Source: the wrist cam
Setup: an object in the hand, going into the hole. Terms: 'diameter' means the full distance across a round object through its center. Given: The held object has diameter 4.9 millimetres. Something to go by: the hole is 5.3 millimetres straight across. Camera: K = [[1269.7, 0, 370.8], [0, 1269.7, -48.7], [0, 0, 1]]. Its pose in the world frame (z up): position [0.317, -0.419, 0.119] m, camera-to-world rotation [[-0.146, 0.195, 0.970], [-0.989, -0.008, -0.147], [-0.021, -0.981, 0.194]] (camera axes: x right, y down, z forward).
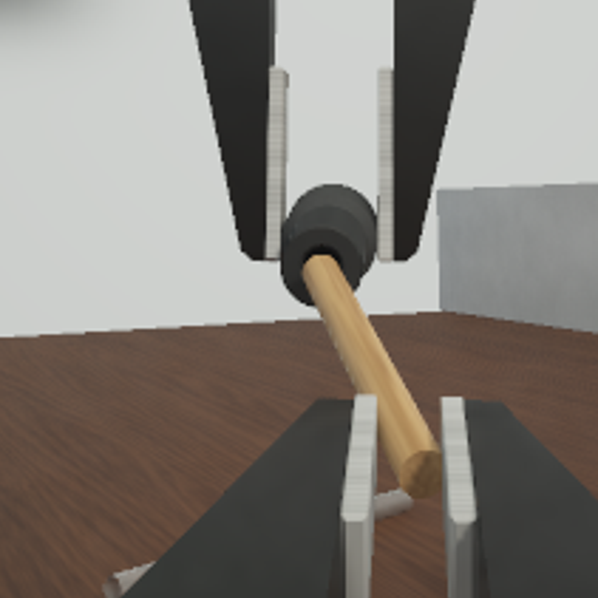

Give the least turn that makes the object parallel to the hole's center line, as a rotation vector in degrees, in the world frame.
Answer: [4, 9, -15]

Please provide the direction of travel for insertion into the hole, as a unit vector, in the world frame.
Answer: [0.97, -0.18, 0.18]

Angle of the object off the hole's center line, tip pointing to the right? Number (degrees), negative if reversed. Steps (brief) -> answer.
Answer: Tip at (320, 272)
50 mm back along its center line: (423, 472)
If it were straight, that would be at (283, 397)
The difference has a component of 138.6 px to the right
At about 10.57 px/mm, that's 138.6 / 10.57 = 13.1 mm
Its rear end leans asin(13.1 / 50) = 15° that way, so its tip points to the left
Final answer: -15

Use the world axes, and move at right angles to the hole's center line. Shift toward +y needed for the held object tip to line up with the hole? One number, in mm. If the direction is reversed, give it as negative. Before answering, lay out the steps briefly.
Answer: Move to the right ≈ 0.0 mm, along [-0.17, -0.98, -0.03]
Move toward the bottom of the picture ≈ 0.0 mm, along [0.18, -0.01, -0.98]
y: 0.0 × -0.98 + 0.0 × -0.01 = 0.0 mm
Final answer: 0.0

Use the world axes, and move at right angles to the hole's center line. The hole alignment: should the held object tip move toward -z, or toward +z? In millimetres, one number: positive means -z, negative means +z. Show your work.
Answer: Move to the right ≈ 0.0 mm, along [-0.17, -0.98, -0.03]
Move toward the bottom of the picture ≈ 0.0 mm, along [0.18, -0.01, -0.98]
z: 0.0 × -0.03 + 0.0 × -0.98 = 0.0 mm
Final answer: 0.0

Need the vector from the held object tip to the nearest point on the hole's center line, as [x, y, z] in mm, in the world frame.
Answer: [0.0, 0.0, 0.0]

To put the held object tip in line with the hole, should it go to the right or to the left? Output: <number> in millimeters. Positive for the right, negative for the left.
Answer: 0.0

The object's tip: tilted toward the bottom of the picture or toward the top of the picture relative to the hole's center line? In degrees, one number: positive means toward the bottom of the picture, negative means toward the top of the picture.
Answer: -9

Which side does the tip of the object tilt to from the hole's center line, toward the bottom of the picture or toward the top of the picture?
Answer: Up
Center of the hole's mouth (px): (321, 267)
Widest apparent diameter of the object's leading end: 38 px
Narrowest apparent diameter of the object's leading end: 34 px
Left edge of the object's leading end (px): (302, 273)
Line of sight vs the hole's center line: 14 degrees

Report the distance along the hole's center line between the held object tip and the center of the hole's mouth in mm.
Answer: Unclear when looking along the axis: roughly 0 to 11 mm. A side view would settle it.
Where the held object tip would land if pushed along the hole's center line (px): (321, 267)
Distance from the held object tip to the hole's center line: 0.0 mm
